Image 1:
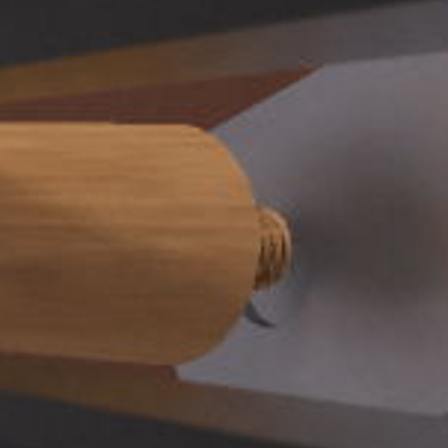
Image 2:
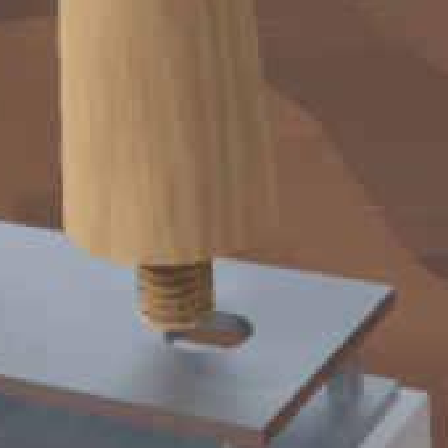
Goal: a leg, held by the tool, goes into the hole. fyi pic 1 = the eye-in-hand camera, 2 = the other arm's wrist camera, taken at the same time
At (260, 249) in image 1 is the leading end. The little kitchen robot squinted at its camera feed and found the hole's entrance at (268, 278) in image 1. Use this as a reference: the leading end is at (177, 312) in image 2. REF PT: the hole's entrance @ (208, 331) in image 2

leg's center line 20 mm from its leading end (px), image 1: (124, 242)
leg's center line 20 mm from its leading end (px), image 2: (167, 171)
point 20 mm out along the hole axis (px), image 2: (198, 188)
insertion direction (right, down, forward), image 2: [0.07, 0.95, 0.29]
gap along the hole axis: 3.4 mm
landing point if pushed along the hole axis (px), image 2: (179, 336)
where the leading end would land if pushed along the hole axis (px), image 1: (280, 249)

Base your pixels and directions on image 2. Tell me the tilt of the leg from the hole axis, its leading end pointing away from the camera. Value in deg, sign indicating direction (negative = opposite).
3

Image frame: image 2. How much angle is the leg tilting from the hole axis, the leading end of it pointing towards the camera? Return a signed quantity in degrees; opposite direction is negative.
-3

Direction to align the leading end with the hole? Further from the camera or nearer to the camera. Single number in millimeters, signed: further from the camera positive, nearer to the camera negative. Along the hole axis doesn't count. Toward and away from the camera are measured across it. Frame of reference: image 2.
0.9

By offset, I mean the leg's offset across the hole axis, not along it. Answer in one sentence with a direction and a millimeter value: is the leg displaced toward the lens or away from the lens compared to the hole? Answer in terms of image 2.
It is displaced 0.9 mm toward the lens.

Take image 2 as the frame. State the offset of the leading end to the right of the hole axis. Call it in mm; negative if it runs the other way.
-3.8

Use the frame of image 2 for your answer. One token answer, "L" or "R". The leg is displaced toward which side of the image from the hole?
L
